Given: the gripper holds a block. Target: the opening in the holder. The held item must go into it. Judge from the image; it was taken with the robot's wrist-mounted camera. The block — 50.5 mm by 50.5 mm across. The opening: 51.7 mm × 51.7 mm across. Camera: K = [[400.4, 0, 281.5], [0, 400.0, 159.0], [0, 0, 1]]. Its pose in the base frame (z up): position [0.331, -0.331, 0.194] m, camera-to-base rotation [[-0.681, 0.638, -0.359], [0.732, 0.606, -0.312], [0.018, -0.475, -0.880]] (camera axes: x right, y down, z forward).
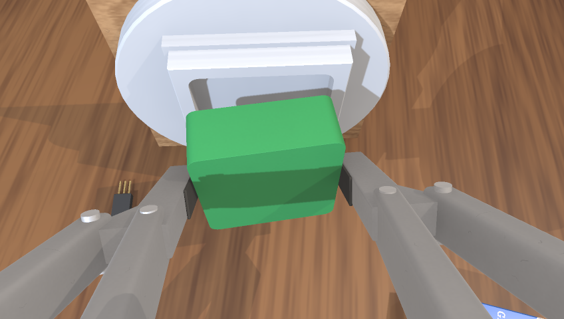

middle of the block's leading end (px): (263, 146)
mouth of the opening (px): (263, 118)
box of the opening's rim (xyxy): [186, 73, 335, 152]
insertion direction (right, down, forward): [-0.06, -0.88, 0.47]
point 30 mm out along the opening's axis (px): (266, 186)
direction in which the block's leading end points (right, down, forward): [-0.15, -0.82, 0.55]
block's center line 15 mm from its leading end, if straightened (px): (264, 181)
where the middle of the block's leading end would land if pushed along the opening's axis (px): (261, 118)

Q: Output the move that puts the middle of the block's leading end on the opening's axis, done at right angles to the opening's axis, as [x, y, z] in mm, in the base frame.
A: [-0.4, 0.4, 0.1]

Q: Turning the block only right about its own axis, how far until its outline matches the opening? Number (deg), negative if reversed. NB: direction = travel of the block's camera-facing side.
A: 1

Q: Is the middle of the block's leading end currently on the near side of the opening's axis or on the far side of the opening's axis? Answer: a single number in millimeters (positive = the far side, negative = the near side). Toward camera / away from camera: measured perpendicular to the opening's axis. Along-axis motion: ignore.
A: 0.1

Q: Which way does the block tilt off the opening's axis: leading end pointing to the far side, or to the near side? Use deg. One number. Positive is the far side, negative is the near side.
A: 6

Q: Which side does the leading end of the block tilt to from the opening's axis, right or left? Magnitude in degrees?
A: left, 5 degrees

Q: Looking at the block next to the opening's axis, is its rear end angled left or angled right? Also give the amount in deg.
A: right, 5 degrees

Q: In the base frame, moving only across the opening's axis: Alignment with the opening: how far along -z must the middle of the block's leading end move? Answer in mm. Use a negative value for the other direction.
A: -0.1
